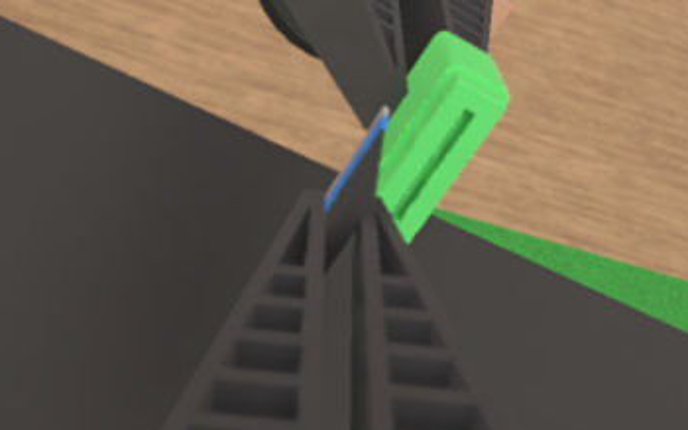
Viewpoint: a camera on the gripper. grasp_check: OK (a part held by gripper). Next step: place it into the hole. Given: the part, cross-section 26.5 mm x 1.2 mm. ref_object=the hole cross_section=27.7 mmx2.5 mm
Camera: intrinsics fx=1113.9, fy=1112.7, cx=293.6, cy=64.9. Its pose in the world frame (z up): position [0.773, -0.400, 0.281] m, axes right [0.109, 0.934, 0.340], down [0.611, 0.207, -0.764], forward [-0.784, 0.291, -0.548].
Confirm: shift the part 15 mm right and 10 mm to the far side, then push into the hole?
Not yet. Tilt the part's back end 8° right and 3° to the far side, pivoting on its leading end. Then make that move, and push it straight in.
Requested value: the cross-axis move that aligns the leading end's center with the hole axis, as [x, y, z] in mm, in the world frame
[3.4, 17.6, -0.1]
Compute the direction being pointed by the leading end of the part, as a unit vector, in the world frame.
[-0.93, 0.32, -0.19]
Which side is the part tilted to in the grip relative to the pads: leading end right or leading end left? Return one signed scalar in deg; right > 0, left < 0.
5
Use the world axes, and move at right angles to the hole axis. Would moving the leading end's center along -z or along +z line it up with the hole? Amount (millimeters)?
0 mm
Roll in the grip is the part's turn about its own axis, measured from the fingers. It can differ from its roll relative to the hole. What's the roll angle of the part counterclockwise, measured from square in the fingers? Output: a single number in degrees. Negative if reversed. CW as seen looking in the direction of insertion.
-24
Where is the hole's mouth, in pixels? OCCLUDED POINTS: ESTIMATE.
(431, 167)
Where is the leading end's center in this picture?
(350, 162)
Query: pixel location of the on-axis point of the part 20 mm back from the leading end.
(340, 212)
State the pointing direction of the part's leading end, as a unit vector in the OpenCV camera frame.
[0.13, -0.35, 0.93]
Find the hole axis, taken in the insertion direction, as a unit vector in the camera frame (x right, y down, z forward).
[-0.01, -0.37, 0.93]
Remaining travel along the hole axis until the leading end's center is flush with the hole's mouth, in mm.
10 mm
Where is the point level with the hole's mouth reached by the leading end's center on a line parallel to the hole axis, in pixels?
(347, 138)
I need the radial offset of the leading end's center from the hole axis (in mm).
18
